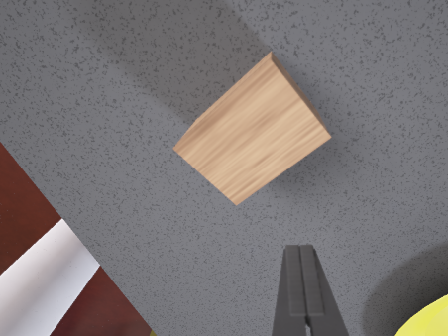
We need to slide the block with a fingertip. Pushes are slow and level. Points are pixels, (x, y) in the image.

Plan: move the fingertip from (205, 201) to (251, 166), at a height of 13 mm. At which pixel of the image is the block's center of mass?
(254, 127)

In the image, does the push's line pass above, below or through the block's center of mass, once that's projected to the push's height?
Below it

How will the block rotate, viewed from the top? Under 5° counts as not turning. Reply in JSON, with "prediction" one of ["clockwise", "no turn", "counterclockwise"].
{"prediction": "counterclockwise"}
